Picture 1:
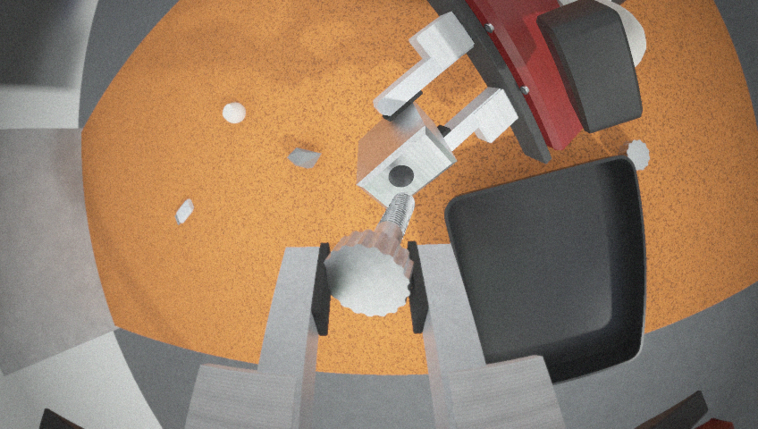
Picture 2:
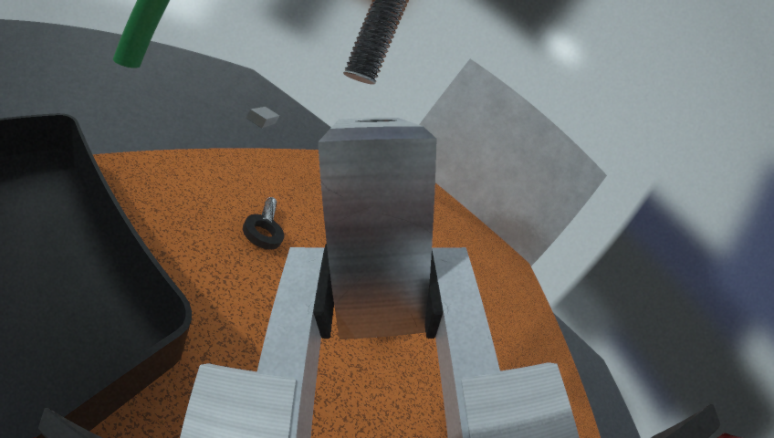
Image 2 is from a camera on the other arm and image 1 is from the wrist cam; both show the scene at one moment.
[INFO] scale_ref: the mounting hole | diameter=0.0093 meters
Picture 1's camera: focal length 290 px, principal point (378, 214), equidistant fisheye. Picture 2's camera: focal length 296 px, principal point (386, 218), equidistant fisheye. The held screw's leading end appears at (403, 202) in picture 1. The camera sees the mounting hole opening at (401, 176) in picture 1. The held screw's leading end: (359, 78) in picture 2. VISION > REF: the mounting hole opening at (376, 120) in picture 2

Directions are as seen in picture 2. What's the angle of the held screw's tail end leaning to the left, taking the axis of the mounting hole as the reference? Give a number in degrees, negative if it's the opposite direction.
-21
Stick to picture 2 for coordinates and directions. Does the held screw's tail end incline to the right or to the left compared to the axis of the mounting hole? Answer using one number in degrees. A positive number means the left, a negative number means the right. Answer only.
-21
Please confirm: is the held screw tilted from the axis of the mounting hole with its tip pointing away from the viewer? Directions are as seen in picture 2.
no
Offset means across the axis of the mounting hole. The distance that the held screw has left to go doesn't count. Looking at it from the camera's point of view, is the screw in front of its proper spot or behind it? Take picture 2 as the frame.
behind
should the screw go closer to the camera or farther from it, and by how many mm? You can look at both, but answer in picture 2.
closer to the camera, 3.0 mm
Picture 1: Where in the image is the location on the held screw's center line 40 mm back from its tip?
(371, 270)
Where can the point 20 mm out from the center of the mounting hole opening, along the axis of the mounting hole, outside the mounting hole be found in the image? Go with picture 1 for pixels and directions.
(408, 209)
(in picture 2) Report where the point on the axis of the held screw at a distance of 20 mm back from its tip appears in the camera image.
(389, 4)
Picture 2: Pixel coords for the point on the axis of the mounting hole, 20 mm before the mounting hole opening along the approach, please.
(374, 31)
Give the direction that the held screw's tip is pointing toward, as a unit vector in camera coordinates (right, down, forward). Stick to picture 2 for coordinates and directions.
[-0.34, 0.91, 0.26]
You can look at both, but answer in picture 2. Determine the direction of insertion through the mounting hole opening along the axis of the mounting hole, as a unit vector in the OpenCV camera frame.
[0.01, 0.92, 0.38]
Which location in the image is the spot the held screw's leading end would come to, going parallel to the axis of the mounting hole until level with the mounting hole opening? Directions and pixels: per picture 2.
(359, 120)
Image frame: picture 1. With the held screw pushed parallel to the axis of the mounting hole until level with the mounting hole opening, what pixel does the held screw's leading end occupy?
(401, 187)
